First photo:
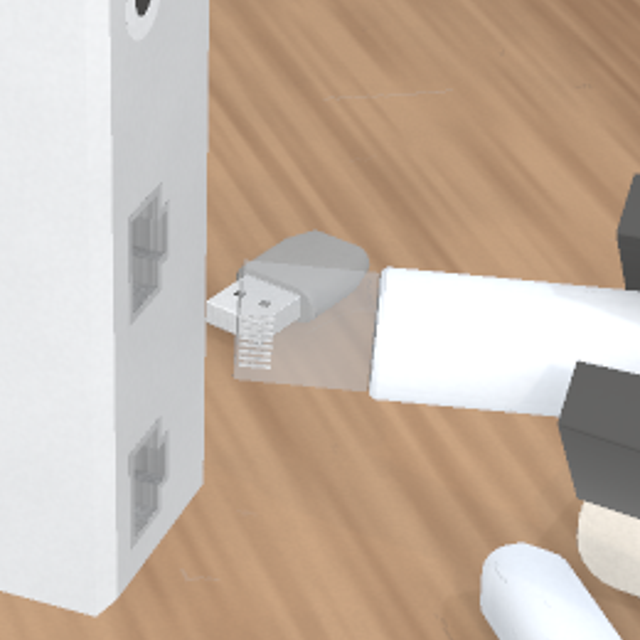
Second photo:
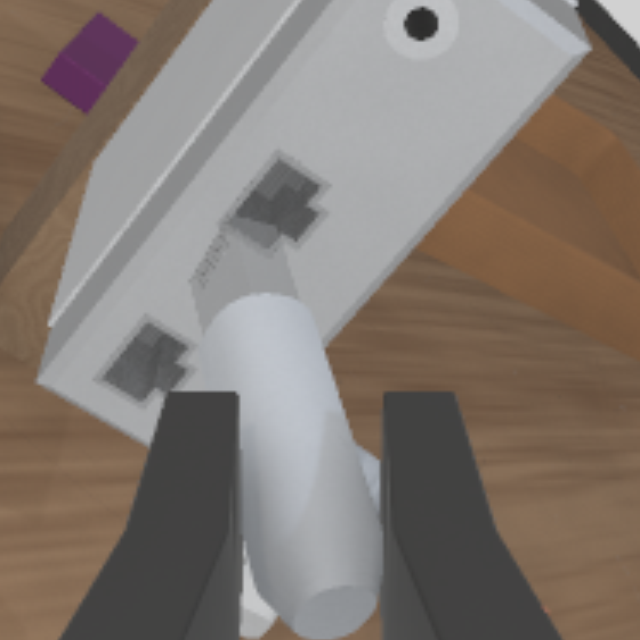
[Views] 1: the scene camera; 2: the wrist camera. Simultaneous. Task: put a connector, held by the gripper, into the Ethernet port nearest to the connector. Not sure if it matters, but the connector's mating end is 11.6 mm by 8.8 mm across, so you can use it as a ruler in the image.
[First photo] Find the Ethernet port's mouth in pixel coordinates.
x=144, y=255
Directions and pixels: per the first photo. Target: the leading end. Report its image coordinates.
x=237, y=319
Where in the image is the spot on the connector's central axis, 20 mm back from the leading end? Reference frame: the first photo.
x=420, y=337
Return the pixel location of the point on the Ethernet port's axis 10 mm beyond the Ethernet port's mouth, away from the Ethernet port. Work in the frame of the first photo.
x=227, y=273
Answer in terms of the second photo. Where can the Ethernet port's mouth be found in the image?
x=273, y=205
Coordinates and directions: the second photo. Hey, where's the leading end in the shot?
x=232, y=253
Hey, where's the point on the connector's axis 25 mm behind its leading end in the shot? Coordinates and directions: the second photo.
x=272, y=396
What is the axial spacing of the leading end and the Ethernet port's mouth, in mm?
12.8
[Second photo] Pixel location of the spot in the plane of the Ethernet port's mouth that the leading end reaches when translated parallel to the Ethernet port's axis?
x=236, y=207
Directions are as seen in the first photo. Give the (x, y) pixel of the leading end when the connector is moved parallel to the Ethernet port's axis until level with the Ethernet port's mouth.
x=130, y=295
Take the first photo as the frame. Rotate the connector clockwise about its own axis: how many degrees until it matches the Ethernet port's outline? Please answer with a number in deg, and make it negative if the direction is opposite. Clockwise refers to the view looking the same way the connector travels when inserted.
10
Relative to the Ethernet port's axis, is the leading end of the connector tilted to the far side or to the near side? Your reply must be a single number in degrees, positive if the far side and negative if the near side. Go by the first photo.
-17
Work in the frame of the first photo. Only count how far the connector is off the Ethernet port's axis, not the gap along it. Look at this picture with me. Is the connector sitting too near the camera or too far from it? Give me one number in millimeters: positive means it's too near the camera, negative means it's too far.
+1.4 mm
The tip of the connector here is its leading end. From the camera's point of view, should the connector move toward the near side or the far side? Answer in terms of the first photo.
Toward the far side.
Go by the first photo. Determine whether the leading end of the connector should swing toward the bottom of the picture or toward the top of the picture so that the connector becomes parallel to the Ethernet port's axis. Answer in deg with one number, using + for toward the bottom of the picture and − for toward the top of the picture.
-7
